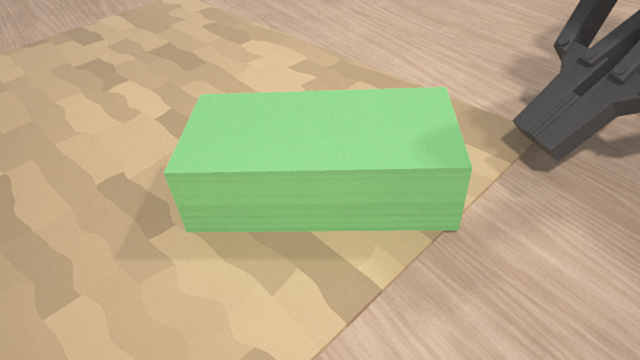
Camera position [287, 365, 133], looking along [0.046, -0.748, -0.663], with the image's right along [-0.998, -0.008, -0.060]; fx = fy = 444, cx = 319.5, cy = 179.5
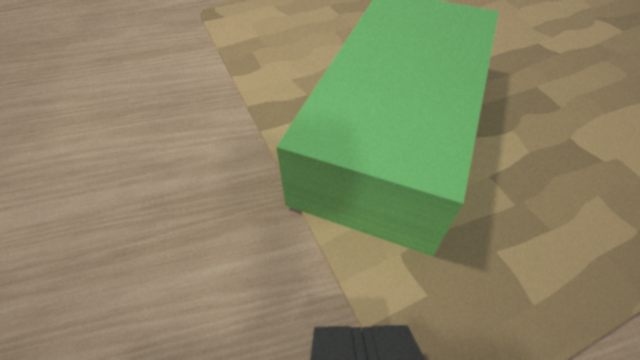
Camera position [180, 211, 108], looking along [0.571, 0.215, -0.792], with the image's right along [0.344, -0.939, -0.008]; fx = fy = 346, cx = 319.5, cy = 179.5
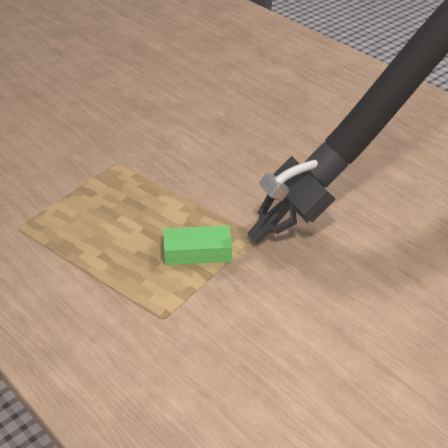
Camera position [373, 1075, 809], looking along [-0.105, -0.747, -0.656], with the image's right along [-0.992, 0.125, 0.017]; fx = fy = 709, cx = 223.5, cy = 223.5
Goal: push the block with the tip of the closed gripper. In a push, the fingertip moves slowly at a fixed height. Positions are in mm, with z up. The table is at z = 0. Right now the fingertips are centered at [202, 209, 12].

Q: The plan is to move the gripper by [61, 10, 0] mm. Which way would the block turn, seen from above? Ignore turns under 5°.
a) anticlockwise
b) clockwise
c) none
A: c

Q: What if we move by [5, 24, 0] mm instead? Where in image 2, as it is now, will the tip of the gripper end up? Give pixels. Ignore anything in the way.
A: [283, 294]
